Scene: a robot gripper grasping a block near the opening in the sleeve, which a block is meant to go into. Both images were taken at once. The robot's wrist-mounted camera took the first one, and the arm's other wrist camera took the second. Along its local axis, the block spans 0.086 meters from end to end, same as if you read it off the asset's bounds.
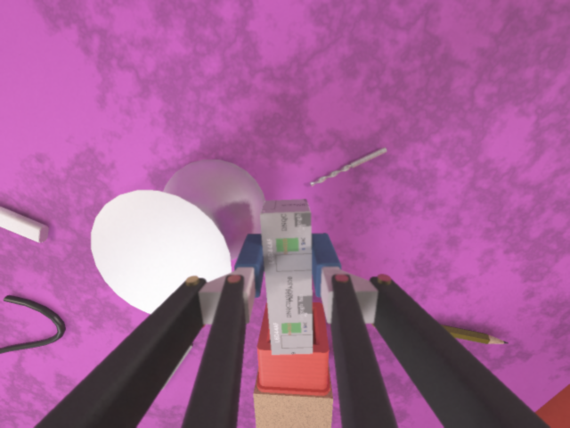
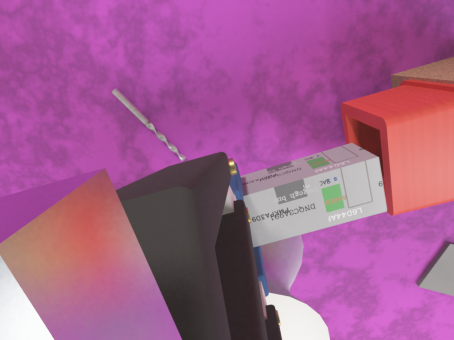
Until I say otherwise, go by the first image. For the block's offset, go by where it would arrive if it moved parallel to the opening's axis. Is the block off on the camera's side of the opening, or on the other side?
the camera's side

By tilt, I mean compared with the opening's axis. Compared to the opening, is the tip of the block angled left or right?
Right.

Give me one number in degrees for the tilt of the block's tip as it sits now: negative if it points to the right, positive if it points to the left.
-2°

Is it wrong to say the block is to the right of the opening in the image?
Yes

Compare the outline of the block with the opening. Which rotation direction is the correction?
Clockwise

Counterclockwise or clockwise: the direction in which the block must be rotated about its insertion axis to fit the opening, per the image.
clockwise

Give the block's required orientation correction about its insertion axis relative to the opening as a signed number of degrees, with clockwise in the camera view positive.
4°
